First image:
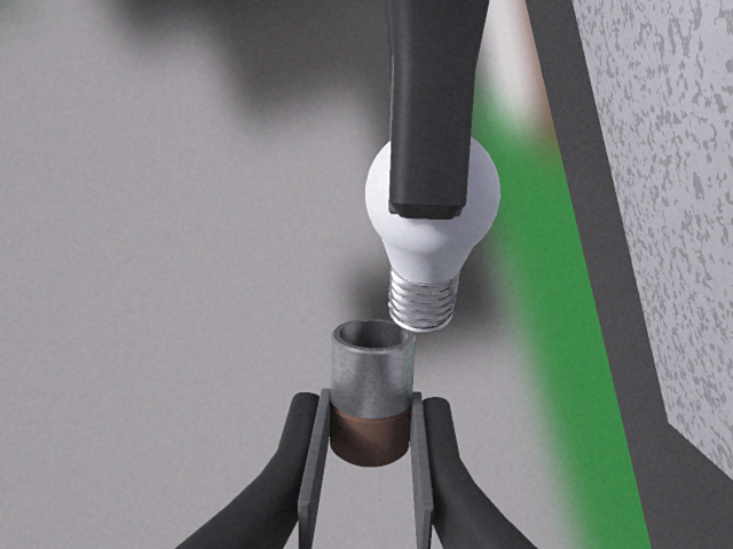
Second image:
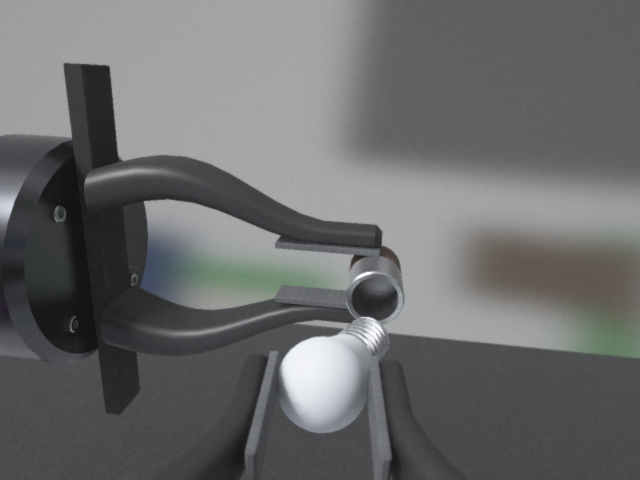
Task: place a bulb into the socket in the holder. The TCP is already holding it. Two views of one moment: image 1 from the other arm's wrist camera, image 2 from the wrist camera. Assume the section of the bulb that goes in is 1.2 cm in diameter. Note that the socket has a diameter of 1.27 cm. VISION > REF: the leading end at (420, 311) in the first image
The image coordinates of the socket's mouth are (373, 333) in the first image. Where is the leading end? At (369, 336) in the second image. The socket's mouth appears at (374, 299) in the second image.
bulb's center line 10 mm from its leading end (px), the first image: (424, 269)
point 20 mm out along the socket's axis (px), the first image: (377, 228)
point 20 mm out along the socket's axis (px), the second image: (374, 336)
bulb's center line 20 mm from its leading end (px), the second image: (333, 372)
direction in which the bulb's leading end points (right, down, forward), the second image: [0.48, -0.25, 0.84]
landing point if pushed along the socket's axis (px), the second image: (369, 327)
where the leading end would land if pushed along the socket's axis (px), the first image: (419, 337)
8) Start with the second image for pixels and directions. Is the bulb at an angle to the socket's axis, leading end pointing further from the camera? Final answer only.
yes
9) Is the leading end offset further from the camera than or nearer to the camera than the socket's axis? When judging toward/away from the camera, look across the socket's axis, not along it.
further
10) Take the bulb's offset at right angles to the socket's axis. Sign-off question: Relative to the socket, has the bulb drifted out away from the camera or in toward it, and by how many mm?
Out away from the camera, 8.4 mm
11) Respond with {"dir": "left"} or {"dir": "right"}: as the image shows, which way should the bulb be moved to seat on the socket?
{"dir": "right"}
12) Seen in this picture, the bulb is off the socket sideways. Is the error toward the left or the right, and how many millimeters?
Toward the left, 1.3 mm
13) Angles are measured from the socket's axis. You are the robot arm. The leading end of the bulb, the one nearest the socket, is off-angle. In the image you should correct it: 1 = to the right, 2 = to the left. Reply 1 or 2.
2
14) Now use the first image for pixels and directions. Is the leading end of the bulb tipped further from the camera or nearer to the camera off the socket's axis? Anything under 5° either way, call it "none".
further
